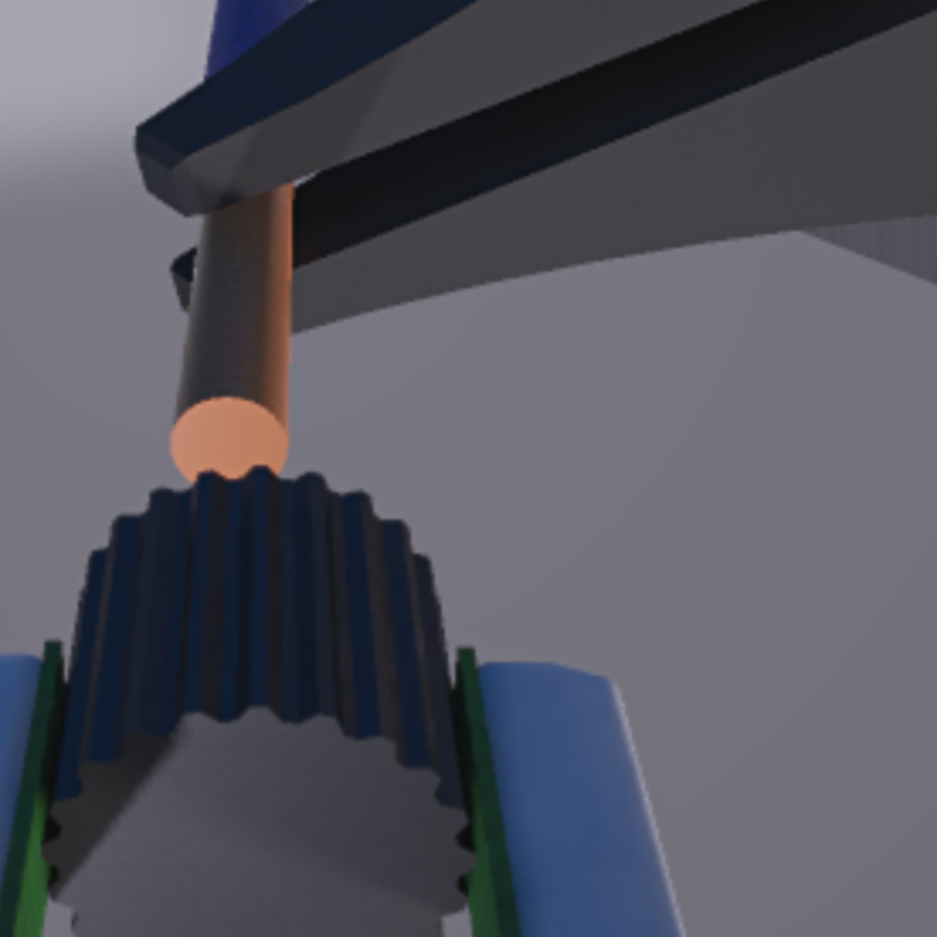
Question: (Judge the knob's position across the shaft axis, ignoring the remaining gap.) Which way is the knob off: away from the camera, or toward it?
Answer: toward
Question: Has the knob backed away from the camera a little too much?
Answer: No
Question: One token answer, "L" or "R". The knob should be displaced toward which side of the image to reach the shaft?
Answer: L
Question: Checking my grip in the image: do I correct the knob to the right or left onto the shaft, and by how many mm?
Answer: Left, 3 mm
